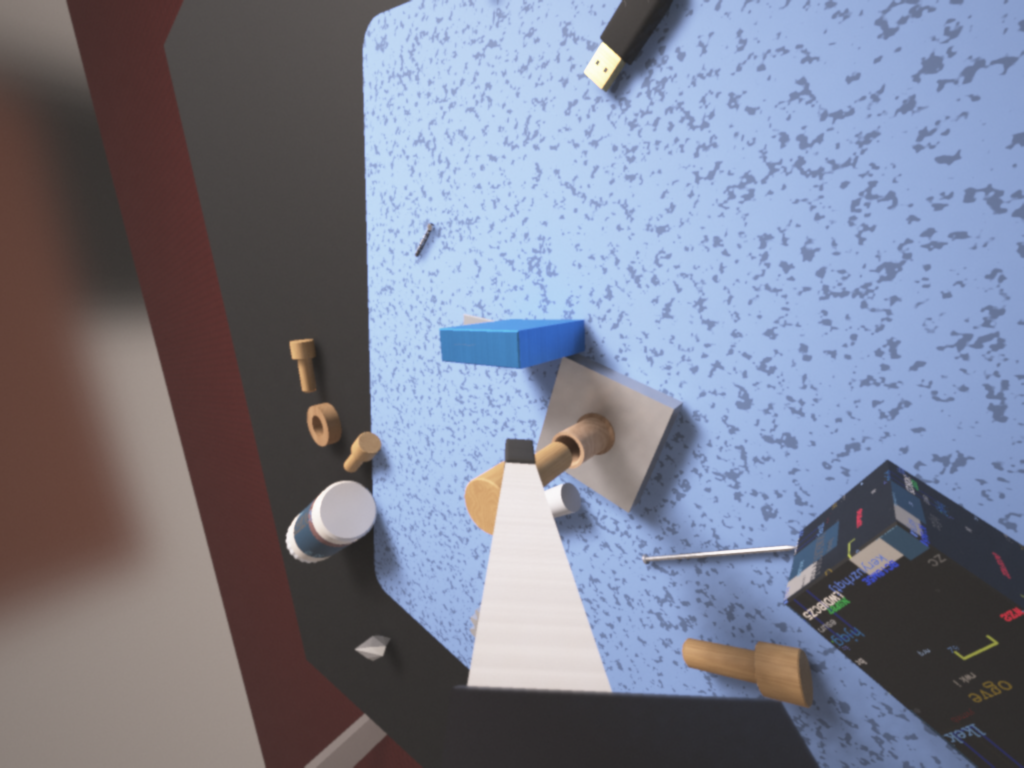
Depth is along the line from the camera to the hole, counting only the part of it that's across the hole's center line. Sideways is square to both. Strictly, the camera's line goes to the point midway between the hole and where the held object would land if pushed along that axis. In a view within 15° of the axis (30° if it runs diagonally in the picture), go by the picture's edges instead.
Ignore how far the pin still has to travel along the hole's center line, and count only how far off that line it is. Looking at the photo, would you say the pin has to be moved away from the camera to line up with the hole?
Yes

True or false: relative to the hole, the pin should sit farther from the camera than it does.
True

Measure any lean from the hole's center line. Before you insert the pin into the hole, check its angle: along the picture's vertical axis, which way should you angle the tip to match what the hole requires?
Down
